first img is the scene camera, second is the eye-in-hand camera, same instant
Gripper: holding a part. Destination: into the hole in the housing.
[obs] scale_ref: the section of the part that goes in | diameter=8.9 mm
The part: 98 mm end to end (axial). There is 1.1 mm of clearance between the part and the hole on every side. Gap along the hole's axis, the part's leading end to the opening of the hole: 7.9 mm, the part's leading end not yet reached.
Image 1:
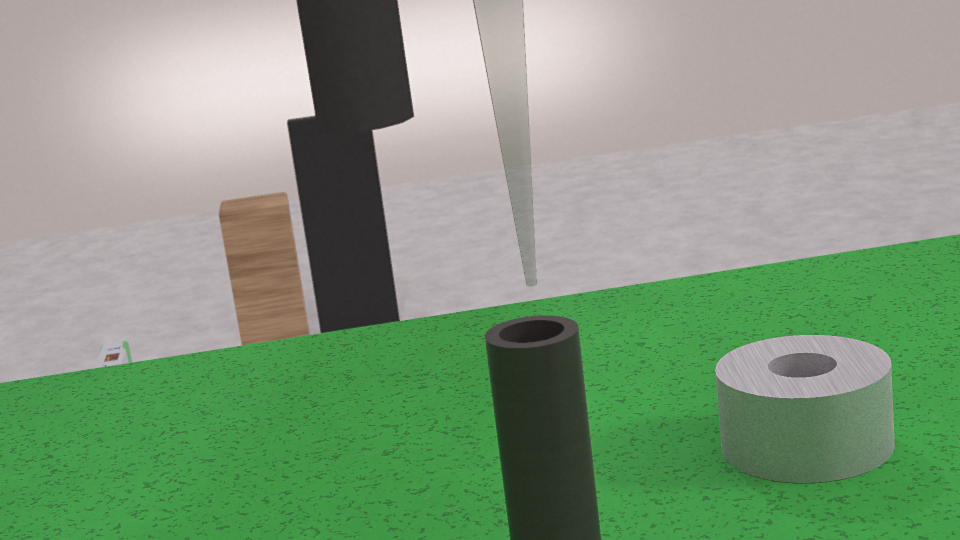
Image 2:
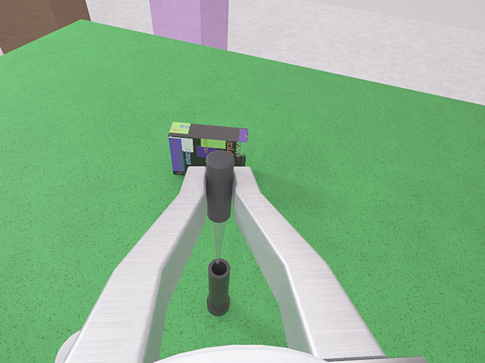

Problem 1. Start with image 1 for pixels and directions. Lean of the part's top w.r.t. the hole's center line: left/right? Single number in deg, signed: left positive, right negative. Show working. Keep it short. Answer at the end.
Bottom at [531, 284]
30 mm back along its center line: [510, 107]
If it were straight, that would be at [511, 107]
The difference has a component of 0.4 px left
At about 6.24 px/mm, that's 0.4 / 6.24 = 0.1 mm
Its top leans asin(0.1 / 30) = 0° that way
Answer: 0
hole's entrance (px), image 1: [531, 331]
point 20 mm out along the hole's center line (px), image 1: [518, 216]
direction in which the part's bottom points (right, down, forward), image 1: [0.12, 0.95, 0.29]
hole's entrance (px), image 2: [219, 268]
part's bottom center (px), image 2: [217, 262]
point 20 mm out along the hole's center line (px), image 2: [219, 253]
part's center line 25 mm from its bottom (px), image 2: [218, 243]
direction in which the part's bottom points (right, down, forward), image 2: [-0.07, 0.69, 0.72]
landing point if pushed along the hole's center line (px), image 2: [217, 268]
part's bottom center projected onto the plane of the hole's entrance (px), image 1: [536, 329]
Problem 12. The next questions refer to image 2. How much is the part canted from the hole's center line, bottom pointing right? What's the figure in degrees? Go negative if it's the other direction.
0
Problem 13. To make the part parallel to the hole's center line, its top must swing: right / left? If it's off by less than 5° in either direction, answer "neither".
neither
